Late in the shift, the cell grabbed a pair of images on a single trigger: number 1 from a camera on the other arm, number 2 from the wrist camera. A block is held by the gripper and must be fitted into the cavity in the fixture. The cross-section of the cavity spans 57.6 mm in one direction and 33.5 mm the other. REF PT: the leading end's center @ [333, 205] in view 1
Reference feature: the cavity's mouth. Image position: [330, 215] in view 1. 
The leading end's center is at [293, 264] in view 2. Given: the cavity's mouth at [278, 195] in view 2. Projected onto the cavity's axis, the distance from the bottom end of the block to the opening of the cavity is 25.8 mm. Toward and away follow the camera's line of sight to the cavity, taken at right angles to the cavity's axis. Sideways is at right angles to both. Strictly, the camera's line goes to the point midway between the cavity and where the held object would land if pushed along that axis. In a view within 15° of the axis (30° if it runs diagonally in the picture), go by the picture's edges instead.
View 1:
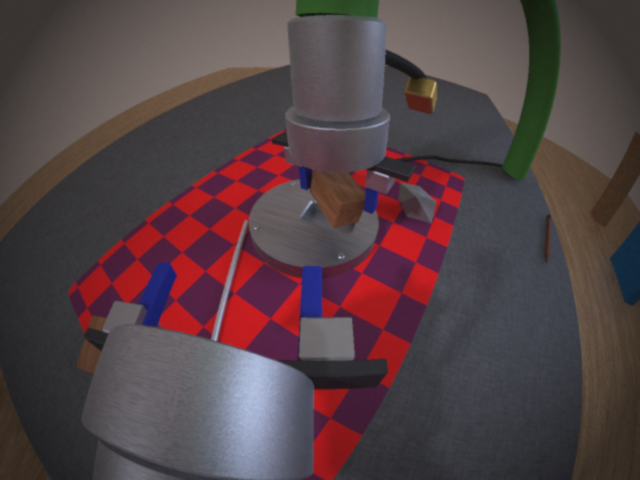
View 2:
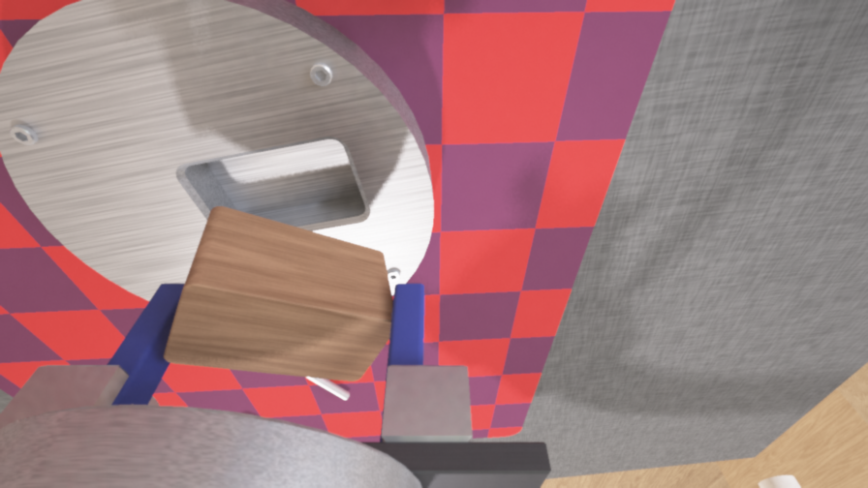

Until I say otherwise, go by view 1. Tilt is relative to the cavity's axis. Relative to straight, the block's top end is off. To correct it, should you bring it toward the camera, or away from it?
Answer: away

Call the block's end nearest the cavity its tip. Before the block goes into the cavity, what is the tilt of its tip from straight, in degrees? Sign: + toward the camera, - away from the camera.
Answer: -3°

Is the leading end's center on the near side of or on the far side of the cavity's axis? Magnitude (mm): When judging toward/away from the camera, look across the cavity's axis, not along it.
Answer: Near side, 13 mm

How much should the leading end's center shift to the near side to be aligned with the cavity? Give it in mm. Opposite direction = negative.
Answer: -13

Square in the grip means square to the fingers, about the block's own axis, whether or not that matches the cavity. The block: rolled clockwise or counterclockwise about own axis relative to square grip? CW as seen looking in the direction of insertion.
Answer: Clockwise

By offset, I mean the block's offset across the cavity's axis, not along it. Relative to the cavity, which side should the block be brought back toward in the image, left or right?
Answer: Left

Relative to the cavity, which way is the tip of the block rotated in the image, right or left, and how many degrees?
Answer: Left, 9 degrees

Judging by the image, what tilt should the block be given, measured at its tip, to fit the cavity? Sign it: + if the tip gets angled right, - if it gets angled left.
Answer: 9°

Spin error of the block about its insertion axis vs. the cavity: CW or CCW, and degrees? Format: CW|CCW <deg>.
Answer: CW 41

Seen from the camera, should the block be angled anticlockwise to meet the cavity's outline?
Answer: Yes
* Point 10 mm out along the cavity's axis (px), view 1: [330, 209]
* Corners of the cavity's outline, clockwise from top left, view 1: [312, 200], [358, 214], [350, 233], [300, 217]
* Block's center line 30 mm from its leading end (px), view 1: [340, 183]
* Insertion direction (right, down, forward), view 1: [-0.03, 0.67, 0.74]
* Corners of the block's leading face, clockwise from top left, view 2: [213, 202], [387, 251], [352, 309], [190, 277]
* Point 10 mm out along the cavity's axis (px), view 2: [271, 212]
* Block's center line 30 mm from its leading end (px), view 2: [288, 336]
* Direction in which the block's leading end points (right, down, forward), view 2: [-0.22, -0.63, 0.74]
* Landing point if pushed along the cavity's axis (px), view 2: [307, 216]
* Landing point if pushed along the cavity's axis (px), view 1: [331, 223]

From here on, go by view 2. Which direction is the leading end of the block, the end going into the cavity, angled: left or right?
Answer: left

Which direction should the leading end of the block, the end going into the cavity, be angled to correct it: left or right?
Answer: right

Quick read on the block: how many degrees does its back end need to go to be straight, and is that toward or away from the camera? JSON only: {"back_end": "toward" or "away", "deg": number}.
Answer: {"back_end": "away", "deg": 6}

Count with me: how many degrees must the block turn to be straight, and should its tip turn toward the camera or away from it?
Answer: 6 degrees, toward the camera.
